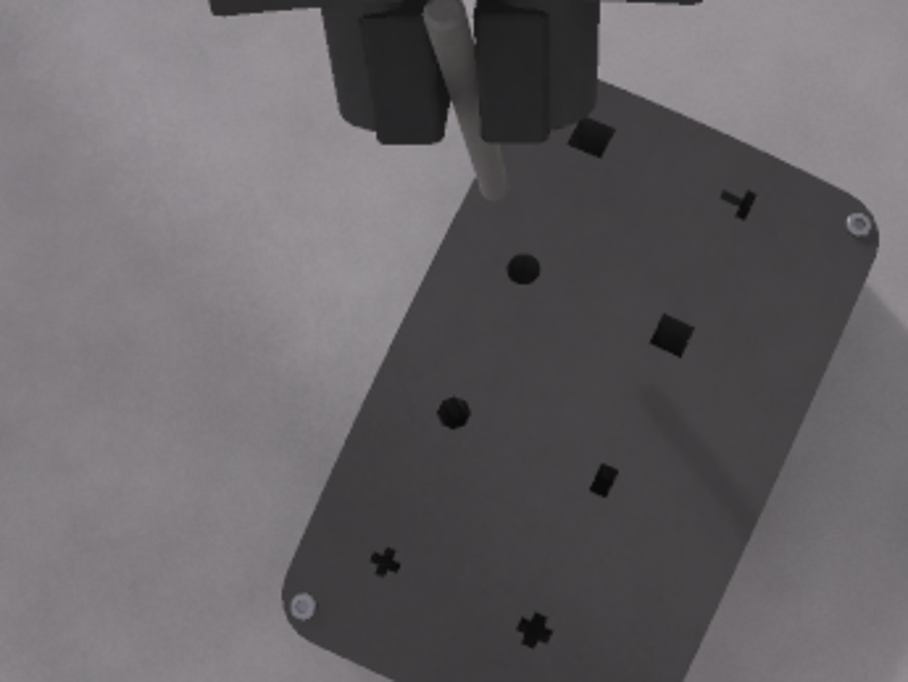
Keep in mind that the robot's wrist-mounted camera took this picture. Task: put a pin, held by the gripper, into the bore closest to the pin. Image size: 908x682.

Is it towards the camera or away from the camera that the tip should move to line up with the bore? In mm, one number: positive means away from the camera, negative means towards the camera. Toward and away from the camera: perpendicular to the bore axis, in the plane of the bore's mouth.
-8.1

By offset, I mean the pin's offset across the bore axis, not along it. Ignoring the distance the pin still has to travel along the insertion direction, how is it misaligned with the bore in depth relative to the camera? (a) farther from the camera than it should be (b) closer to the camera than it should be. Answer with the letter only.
a

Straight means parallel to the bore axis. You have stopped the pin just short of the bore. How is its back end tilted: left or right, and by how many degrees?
Left, 2°

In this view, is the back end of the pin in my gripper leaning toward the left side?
Yes

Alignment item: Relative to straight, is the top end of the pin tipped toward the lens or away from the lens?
The top end is tipped 2° toward the lens.

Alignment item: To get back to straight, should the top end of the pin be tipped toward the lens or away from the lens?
The top end should be tipped 2° away from the lens.

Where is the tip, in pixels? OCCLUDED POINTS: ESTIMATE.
x=495, y=189

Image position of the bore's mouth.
x=523, y=269

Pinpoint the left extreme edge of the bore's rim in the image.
x=507, y=271

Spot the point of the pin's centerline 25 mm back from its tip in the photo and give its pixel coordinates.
x=479, y=135

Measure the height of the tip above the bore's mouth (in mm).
21.6

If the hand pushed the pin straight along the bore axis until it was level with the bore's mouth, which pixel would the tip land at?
x=501, y=230

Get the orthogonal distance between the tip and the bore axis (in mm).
8.6
